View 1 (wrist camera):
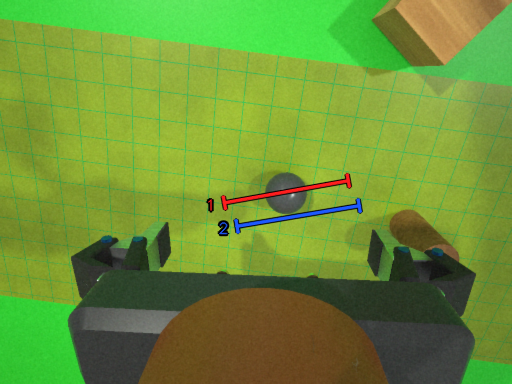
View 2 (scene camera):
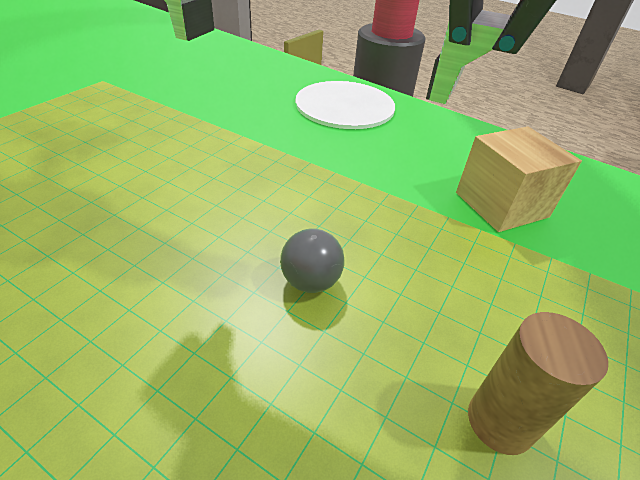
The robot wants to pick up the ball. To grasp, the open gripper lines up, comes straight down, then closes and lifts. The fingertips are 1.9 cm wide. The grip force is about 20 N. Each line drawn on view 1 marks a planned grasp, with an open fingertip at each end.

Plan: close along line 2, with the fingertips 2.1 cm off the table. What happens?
It slips out as the fingers close.
